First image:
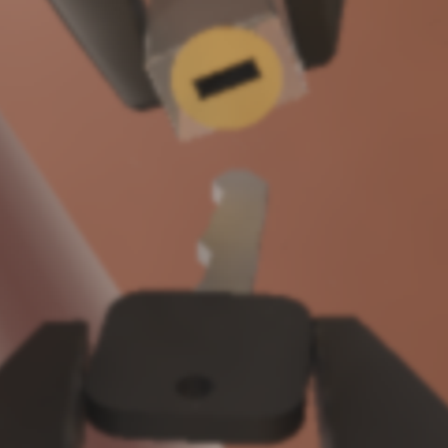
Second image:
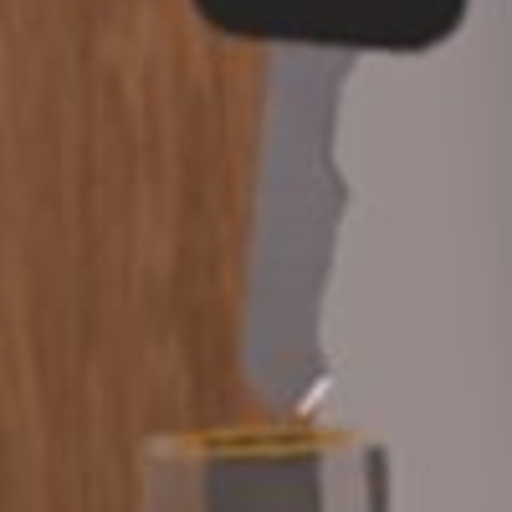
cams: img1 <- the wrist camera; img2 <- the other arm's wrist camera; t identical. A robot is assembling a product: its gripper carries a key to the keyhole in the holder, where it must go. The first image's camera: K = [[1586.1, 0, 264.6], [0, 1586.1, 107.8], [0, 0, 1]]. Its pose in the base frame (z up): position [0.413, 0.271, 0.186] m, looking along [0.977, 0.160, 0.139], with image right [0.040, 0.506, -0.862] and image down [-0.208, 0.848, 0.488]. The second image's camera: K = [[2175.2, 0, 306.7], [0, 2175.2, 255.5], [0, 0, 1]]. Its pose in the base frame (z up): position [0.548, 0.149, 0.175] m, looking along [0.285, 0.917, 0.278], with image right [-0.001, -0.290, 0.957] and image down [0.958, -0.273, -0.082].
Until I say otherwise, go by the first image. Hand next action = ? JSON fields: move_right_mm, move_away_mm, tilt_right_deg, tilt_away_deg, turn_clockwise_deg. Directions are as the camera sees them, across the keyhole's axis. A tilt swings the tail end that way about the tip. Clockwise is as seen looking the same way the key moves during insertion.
{"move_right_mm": -0.4, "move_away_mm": -14.0, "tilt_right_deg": 8, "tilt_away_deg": -1, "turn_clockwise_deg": -22}
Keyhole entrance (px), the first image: (226, 78)
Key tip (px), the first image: (239, 179)
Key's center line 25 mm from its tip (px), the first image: (218, 281)
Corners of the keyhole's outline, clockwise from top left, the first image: (190, 80), (253, 56), (263, 77), (200, 101)
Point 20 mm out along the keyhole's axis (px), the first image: (232, 146)
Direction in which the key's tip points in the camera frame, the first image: [0.08, -0.43, 0.90]
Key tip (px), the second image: (287, 409)
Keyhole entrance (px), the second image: (260, 441)
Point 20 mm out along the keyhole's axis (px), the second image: (249, 177)
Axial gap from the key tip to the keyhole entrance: 0 mm
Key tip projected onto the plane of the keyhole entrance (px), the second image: (287, 414)
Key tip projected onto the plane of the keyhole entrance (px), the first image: (239, 178)
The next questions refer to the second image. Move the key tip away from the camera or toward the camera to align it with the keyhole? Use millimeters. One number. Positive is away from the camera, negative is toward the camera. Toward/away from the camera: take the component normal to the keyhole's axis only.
-14
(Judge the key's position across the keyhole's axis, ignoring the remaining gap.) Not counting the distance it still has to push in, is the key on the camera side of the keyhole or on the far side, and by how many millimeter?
On the far side, 14 mm.
